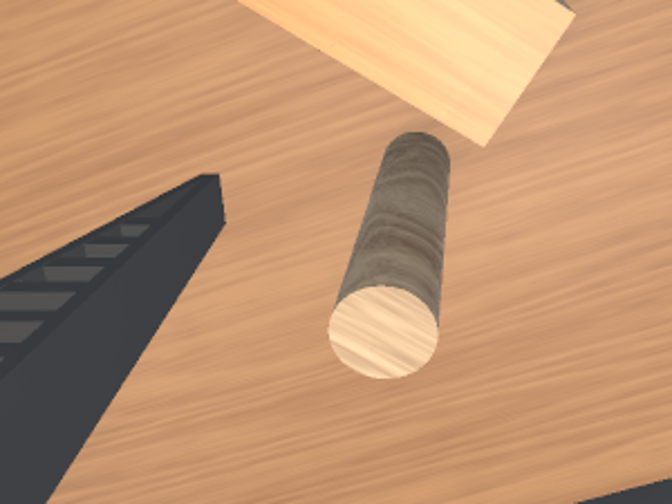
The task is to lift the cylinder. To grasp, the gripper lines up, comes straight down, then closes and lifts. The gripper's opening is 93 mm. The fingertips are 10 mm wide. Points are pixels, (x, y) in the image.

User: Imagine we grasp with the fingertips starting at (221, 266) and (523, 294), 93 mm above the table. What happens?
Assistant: It's held firmly, and lifts cleanly.
